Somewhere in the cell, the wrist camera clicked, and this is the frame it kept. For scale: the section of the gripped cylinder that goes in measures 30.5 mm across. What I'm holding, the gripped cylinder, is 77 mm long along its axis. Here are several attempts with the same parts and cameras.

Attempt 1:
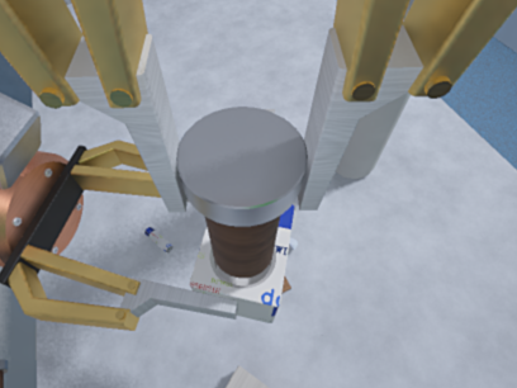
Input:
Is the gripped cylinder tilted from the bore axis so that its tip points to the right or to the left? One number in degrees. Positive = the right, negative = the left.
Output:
0

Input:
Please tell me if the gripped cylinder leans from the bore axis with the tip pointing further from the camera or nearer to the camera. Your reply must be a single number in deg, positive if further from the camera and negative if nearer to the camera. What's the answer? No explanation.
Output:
0

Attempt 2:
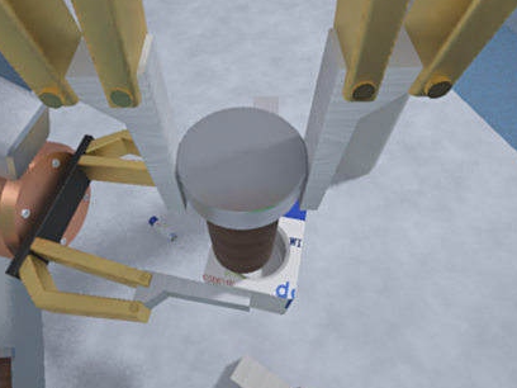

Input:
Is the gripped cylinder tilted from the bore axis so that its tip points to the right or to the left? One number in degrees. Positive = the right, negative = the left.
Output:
0

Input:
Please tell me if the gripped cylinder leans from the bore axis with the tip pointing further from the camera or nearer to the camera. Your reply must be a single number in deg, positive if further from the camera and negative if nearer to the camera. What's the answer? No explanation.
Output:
0

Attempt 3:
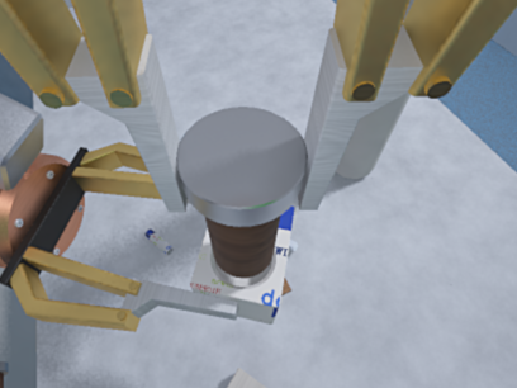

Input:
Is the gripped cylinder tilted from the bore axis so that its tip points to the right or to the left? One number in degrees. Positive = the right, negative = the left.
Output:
0

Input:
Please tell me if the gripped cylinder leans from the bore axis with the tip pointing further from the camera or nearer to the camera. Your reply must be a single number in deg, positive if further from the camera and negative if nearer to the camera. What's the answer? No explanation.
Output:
0

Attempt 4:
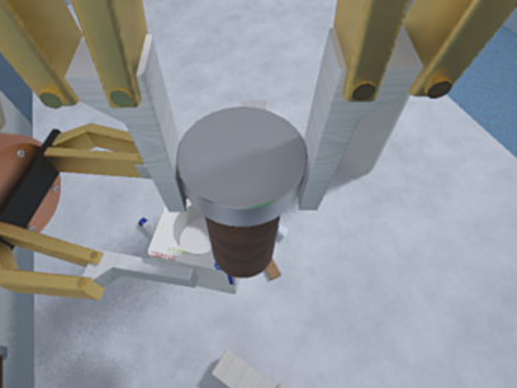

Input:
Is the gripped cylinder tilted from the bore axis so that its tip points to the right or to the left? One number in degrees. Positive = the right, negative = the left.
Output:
-2

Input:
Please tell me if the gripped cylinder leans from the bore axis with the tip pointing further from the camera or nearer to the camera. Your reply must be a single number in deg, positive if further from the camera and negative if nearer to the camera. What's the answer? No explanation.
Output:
0

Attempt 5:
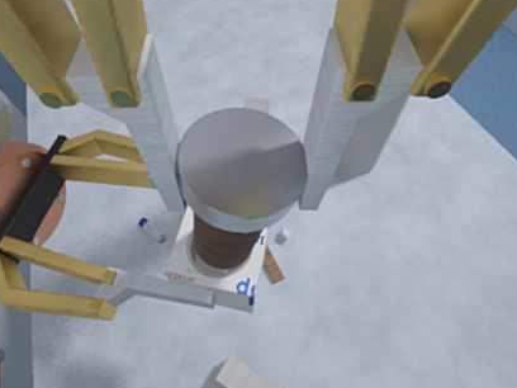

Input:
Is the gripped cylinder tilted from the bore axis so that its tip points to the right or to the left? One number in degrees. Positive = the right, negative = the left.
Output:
-8

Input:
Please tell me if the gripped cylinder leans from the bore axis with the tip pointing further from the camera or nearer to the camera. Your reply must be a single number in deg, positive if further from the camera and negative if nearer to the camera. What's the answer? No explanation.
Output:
5
